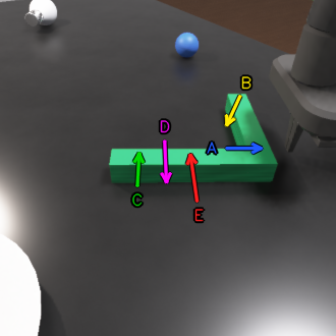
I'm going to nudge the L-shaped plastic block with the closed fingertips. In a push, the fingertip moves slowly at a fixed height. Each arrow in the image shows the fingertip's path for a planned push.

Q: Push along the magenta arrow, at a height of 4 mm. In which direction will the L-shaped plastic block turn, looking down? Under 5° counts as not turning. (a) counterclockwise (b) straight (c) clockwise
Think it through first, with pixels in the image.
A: The push goes from (164, 141) to (166, 181).
In the image, it goes mostly down.
The center of mass is at (216, 147). Projected to the push's height, it's at (215, 152).
The push's line passes left of the center of mass.
Pushing down, left of the center of mass, turns it counterclockwise.
Answer: a
